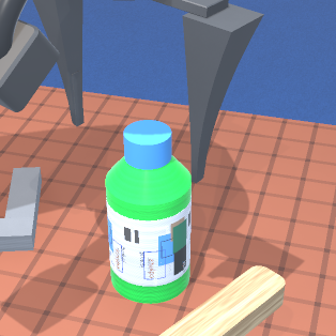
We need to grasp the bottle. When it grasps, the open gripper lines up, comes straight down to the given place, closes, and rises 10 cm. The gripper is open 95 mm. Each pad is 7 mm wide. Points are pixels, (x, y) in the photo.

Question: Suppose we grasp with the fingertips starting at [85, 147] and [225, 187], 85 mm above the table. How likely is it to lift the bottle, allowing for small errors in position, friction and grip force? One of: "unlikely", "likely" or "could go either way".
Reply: likely
